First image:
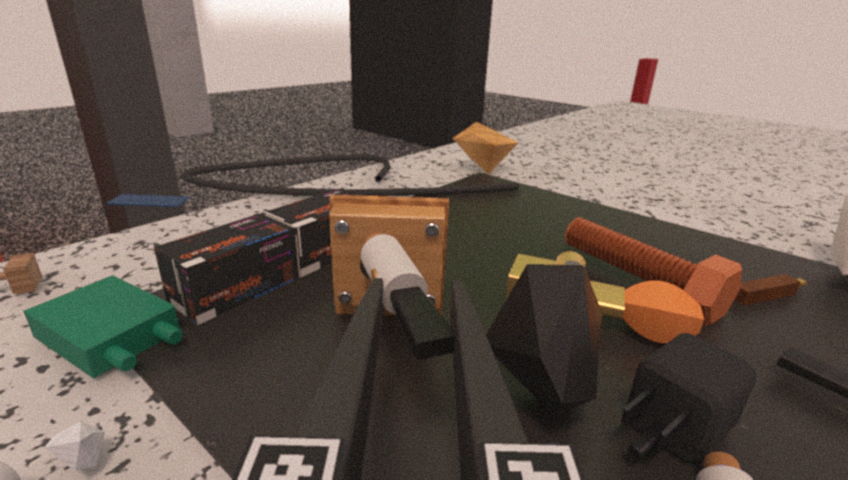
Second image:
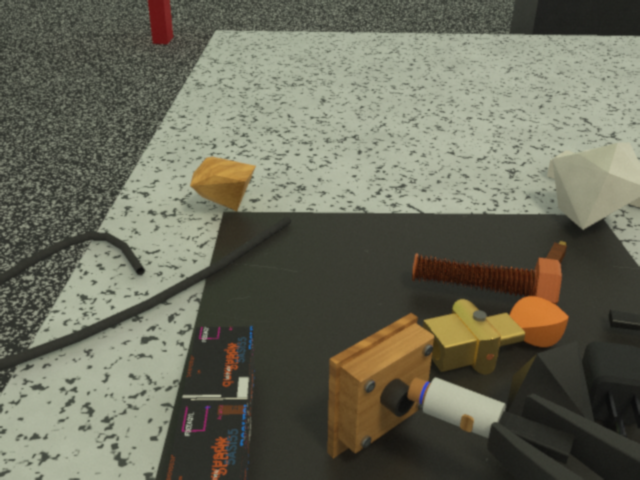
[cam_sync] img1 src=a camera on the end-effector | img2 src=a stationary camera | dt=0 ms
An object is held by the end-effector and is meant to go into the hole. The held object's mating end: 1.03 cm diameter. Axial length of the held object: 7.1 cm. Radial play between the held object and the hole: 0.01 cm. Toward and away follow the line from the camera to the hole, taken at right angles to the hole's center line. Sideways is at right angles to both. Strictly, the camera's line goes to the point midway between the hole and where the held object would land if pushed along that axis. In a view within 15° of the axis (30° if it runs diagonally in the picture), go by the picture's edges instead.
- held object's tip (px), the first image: [375, 243]
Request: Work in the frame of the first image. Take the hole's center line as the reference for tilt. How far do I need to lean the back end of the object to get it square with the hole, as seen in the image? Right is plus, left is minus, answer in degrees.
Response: -20°
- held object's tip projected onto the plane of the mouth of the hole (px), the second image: [407, 384]
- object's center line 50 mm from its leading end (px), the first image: [414, 309]
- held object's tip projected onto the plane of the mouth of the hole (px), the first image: [376, 240]
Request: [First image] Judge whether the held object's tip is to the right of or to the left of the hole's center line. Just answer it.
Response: left
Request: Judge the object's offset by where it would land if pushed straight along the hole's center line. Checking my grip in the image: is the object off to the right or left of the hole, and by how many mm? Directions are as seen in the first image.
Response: Left, 3 mm
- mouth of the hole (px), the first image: [377, 266]
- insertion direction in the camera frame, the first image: [0.00, -0.43, 0.90]
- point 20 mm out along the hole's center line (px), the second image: [438, 428]
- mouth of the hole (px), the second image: [405, 403]
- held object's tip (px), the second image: [412, 388]
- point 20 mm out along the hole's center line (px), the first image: [372, 290]
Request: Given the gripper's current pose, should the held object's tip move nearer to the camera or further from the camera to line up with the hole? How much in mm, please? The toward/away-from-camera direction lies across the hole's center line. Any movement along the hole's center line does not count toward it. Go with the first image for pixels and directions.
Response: further, 12 mm
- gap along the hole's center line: 3 mm
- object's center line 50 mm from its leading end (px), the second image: [521, 430]
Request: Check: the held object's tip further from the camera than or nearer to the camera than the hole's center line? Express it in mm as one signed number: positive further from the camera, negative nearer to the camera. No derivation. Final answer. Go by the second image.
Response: -9
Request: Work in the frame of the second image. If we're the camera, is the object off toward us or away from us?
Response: toward us
